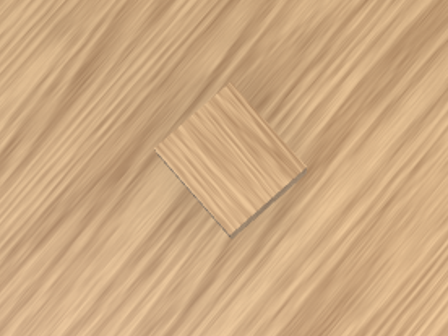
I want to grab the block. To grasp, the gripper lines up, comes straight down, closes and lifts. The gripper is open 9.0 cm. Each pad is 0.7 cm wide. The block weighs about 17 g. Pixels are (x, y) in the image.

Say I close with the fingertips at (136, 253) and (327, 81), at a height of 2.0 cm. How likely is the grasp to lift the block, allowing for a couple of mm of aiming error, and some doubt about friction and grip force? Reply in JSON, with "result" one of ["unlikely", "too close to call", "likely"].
{"result": "too close to call"}
